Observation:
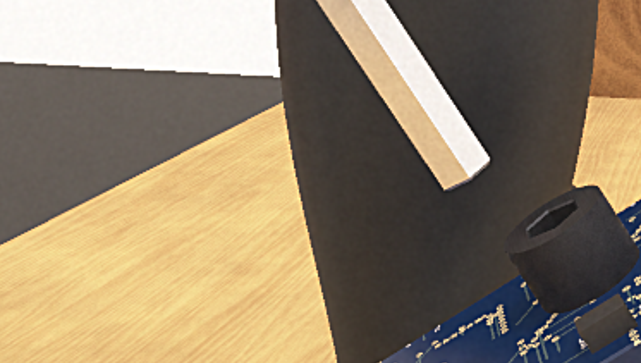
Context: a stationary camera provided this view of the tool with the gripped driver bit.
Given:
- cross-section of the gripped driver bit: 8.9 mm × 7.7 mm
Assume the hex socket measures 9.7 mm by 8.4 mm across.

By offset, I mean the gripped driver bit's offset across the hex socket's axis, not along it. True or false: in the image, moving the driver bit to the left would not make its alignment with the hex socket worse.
False
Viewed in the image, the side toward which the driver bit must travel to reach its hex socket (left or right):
Right
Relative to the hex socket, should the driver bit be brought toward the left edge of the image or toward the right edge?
It should be brought toward the right edge.
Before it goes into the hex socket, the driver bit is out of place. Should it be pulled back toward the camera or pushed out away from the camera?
Pushed out
